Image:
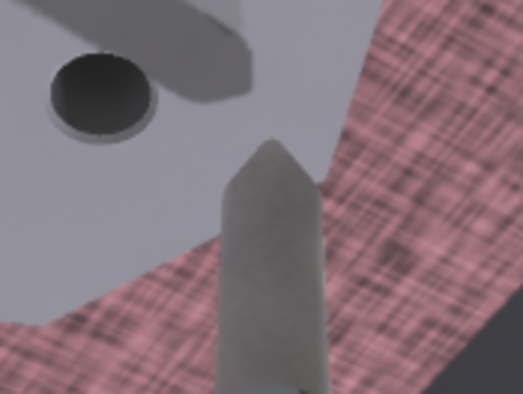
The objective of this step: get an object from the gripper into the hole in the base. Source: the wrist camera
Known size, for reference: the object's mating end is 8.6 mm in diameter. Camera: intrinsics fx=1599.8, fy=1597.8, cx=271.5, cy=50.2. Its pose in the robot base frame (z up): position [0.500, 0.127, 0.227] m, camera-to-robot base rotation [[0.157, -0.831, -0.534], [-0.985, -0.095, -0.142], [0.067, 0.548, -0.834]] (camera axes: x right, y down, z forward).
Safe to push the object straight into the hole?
No. Tilt the object's back end 3.9° right, pivoting on its tip. Move the object 15 mm left and 1 mm closer to the camera. Then push it straight in.

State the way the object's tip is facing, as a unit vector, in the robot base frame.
[0.01, -0.07, -1.00]

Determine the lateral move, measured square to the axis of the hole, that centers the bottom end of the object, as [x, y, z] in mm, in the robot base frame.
[-1.0, 15.3, 0.0]

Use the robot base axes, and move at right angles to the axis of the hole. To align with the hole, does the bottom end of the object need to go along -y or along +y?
+y

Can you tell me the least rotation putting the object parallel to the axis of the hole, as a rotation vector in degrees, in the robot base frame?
[4, 1, 0]
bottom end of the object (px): (271, 148)
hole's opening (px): (100, 98)
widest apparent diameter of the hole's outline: 101 px
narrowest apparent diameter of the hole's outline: 82 px
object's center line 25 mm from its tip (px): (271, 345)
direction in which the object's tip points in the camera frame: [0.00, -0.55, 0.83]
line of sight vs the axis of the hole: 35.0°
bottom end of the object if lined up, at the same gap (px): (98, 142)
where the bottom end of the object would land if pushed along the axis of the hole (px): (266, 104)
